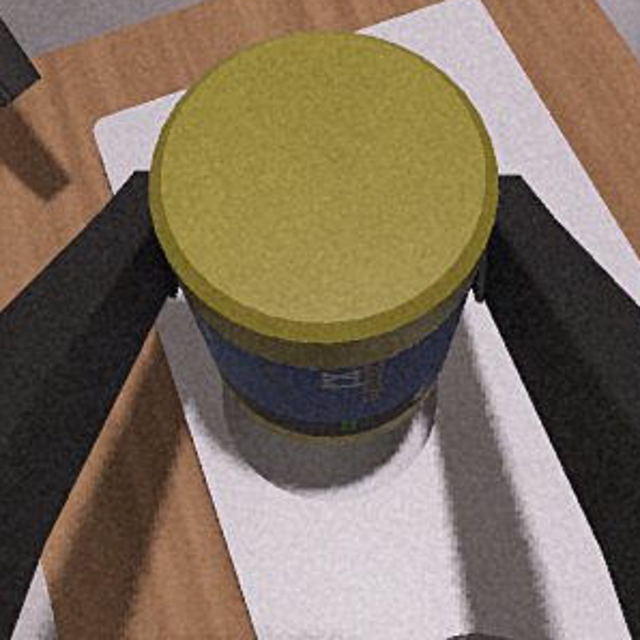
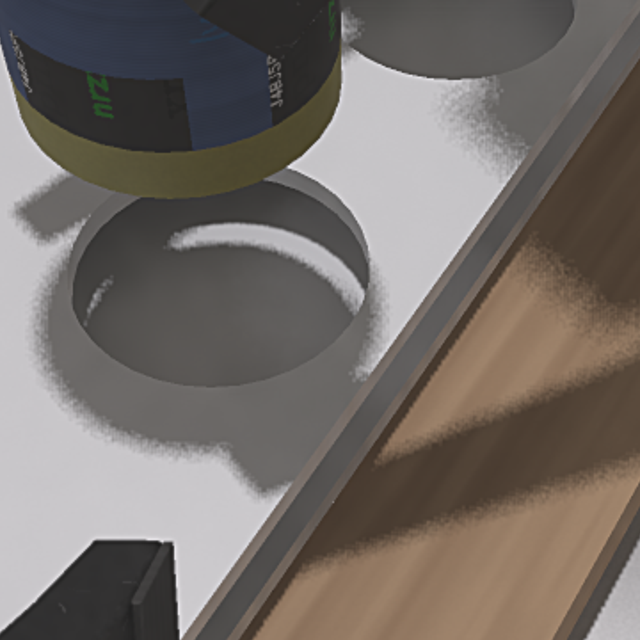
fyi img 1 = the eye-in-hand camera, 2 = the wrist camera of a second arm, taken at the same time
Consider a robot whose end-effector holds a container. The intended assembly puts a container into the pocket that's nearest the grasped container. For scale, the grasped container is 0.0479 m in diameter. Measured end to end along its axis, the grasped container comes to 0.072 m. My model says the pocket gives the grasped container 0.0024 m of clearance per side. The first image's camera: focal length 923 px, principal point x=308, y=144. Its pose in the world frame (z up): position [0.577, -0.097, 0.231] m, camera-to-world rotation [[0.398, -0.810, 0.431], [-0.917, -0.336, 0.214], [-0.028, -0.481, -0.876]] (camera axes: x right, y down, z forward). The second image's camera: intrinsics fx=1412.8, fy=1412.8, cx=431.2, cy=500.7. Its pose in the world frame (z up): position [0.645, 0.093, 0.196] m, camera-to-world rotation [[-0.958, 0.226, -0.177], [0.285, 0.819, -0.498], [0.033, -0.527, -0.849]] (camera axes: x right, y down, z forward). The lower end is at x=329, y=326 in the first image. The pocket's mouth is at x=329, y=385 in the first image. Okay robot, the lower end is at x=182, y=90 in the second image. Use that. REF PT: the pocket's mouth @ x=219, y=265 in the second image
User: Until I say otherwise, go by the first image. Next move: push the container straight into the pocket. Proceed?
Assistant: No. Shift the container 1.9 mm down in the image. Then guide it straight in.
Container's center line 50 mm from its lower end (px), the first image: x=325, y=230
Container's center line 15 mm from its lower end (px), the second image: x=170, y=8
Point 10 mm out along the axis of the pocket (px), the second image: x=214, y=226
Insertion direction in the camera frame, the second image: [-0.03, 0.53, 0.85]
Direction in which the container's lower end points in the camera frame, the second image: [-0.04, 0.53, 0.85]
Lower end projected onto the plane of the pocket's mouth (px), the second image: x=209, y=269
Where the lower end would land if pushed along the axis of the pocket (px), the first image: x=330, y=377
